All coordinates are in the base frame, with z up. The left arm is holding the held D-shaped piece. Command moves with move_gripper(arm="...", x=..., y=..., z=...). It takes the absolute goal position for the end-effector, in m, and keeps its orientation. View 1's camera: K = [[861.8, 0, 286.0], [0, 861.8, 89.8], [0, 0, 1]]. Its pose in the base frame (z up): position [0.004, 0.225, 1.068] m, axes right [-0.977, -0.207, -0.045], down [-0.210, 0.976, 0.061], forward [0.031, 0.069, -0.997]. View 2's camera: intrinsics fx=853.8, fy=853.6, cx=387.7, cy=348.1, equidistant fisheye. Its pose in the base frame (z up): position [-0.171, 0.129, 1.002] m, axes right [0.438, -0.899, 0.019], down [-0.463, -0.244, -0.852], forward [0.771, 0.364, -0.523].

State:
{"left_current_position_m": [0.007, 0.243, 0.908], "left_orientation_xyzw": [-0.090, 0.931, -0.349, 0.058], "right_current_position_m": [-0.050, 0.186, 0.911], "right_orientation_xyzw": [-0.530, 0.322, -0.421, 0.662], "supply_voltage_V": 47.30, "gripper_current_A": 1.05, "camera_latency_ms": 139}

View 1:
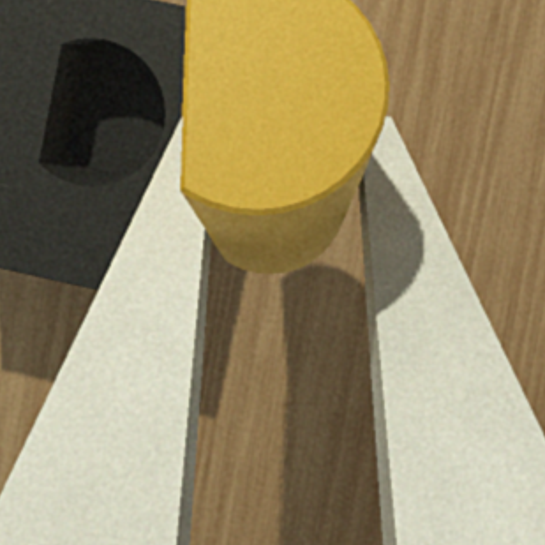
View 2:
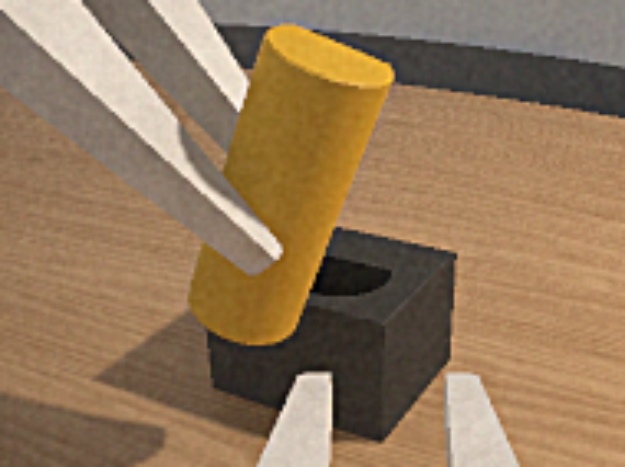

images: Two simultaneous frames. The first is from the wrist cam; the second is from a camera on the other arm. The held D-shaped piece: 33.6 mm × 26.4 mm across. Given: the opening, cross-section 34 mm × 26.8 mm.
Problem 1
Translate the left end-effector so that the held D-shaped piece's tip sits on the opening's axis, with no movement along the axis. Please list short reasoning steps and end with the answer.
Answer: Now at [0.007, 0.243, 0.908]
Move by [0.044, -0.009, 0.000]
x: 0.007 + 0.044 = 0.051
y: 0.243 - 0.009 = 0.234
z: 0.908 + 0.000 = 0.908
Answer: move_gripper(arm="left", x=0.051, y=0.234, z=0.908)
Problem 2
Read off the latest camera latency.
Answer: 139 ms
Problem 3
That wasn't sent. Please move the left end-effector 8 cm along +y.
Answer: move_gripper(arm="left", x=0.007, y=0.323, z=0.908)
